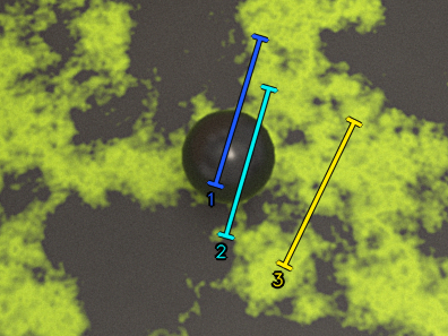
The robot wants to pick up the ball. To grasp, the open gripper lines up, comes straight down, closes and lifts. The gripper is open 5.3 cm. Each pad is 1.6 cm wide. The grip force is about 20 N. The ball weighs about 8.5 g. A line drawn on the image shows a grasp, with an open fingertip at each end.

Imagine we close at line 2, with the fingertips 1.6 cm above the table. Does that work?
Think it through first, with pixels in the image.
Open fingertips: (226, 236) and (269, 88)
Way in: clear.
The fingers overlap it by 1.4 cm from their tips.
Width at the pads: 2.9 cm
Once gripped, the pads press on it about 10° from head-on.
Weight: about 8.5 g
Center of mass: (228, 156), 0.7 cm horizontally from the middle of where it's gripped
The pads can hold that.
Answer: Yes
